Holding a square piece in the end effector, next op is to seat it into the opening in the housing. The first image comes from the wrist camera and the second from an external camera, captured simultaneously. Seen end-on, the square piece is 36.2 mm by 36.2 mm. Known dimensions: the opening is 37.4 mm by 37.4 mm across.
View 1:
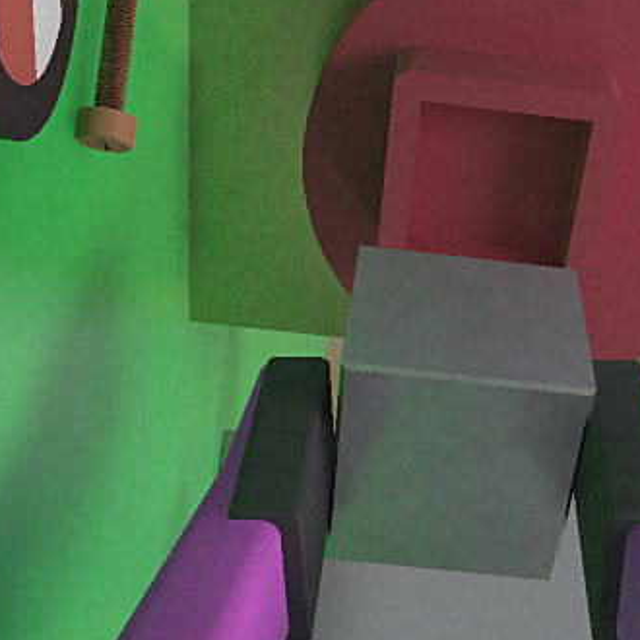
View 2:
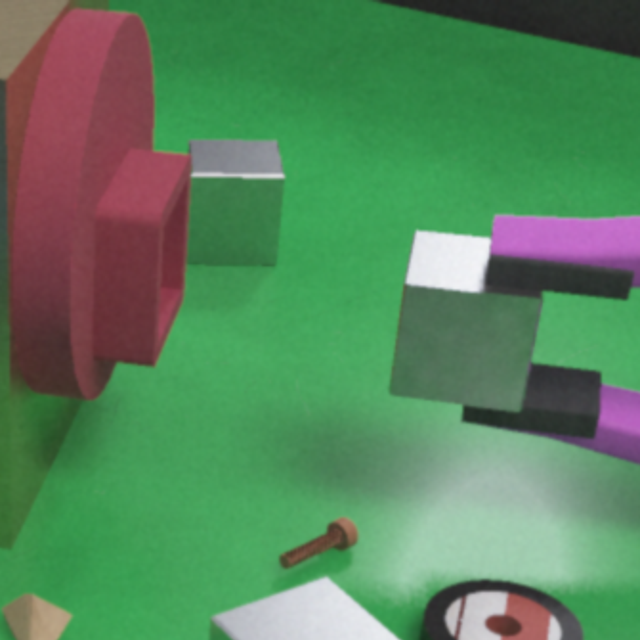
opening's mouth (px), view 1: [495, 191]
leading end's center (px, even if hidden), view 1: [455, 348]
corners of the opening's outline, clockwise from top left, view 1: [421, 100], [593, 121], [563, 275], [403, 257]
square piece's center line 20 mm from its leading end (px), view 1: [454, 411]
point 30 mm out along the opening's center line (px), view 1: [498, 251]
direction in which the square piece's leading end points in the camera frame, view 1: [0.01, -0.55, 0.83]
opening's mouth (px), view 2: [173, 260]
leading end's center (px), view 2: [401, 312]
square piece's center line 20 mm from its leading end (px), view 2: [469, 320]
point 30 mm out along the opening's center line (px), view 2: [271, 271]
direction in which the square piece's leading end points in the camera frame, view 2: [-0.97, -0.15, 0.21]
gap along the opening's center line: 69.2 mm
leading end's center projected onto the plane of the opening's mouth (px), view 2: [172, 285]
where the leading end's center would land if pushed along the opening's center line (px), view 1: [456, 190]

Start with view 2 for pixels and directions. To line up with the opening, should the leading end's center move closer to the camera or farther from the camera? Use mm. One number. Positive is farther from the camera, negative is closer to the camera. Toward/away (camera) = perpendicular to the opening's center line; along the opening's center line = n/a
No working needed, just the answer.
-4.4

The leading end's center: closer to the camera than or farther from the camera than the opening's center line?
farther

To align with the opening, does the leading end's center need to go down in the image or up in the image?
up

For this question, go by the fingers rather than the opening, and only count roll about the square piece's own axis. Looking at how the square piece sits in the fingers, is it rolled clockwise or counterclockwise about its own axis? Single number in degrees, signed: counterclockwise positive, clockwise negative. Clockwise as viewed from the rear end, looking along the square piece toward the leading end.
-7

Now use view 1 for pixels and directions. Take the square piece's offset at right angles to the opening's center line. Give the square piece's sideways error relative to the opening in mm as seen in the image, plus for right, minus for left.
-8.6 mm

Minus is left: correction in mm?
8.6 mm

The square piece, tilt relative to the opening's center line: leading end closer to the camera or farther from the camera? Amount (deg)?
0°
